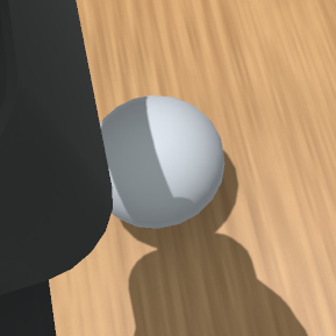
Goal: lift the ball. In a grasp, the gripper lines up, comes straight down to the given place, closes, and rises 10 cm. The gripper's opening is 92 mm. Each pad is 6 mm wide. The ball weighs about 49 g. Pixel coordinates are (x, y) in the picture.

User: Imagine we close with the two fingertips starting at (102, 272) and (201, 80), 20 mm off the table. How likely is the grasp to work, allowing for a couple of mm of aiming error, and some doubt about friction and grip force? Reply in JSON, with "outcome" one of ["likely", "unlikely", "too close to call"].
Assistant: {"outcome": "likely"}
